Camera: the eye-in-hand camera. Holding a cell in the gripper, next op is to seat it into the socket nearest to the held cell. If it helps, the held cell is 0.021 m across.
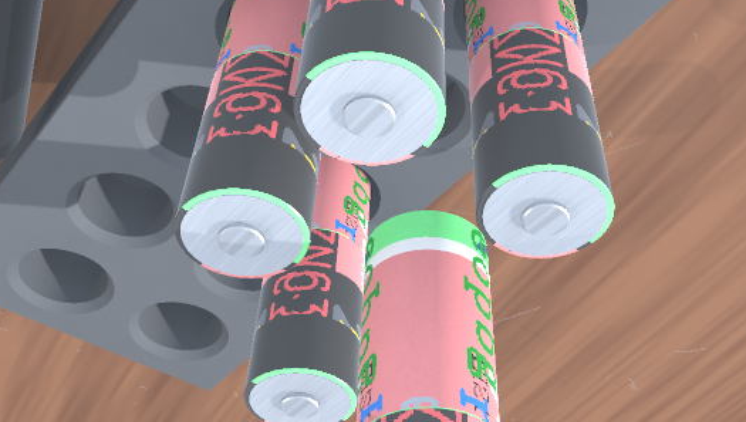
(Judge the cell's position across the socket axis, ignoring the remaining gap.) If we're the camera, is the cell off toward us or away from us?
toward us
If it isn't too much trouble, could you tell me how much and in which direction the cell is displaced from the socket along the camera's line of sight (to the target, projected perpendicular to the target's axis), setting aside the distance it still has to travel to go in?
5.8 mm toward the camera
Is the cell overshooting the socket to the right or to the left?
right
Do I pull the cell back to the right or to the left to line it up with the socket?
left
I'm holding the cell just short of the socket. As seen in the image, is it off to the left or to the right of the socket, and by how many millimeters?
To the right, 2.7 mm
